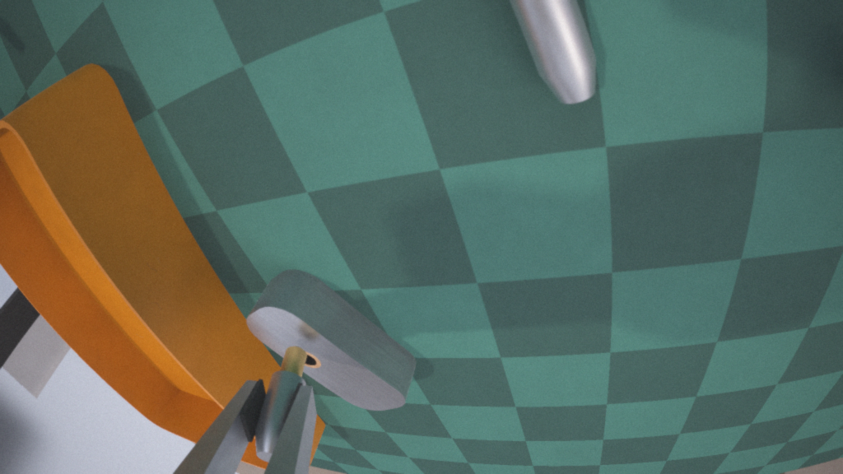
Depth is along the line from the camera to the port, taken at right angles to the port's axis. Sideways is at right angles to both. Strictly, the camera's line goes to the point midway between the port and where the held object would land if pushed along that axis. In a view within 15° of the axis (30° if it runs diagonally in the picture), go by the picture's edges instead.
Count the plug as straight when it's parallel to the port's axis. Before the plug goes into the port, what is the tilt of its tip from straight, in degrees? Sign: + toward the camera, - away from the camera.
-11.5°

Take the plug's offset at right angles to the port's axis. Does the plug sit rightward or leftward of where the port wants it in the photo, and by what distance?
Leftward, 4.6 mm

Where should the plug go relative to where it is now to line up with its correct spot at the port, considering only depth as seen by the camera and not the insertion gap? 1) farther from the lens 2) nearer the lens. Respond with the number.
1

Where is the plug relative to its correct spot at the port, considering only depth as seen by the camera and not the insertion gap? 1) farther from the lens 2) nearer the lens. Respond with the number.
2

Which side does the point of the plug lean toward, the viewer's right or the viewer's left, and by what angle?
The viewer's left, 8.1°

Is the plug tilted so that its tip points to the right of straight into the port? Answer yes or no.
no

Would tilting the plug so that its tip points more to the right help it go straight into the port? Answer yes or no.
yes
